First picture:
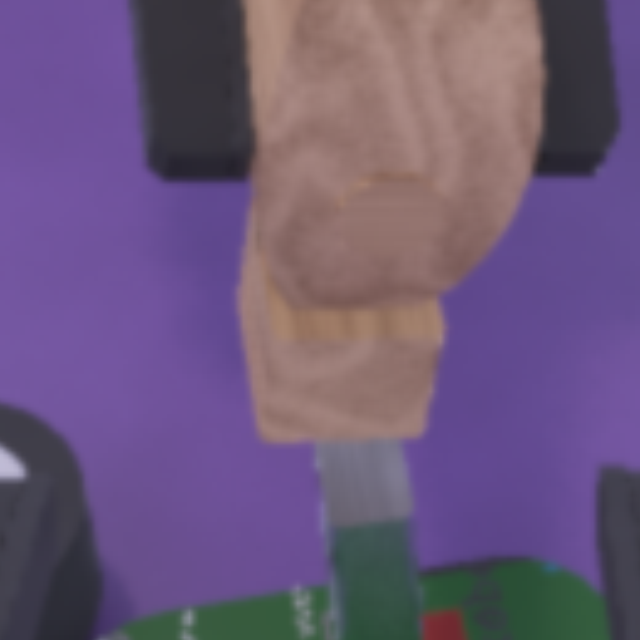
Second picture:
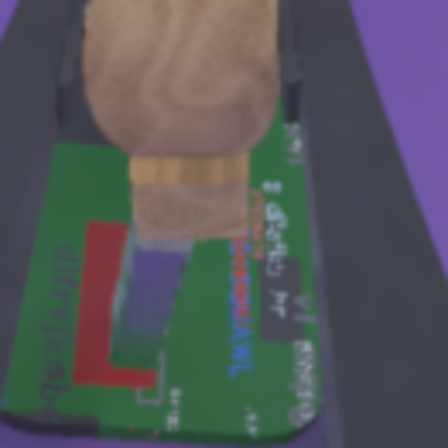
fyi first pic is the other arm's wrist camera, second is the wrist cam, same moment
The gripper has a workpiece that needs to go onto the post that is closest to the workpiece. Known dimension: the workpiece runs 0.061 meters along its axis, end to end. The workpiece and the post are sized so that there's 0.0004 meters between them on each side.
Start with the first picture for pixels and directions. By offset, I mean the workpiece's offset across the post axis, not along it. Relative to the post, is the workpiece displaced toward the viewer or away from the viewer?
Away from the viewer
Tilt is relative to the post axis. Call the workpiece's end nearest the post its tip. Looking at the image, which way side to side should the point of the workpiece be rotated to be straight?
Right
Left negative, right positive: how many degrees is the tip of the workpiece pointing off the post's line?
-11°
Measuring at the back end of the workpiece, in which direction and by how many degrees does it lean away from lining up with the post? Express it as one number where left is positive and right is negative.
-11°
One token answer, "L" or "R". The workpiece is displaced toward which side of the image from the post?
L
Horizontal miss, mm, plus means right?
-2 mm
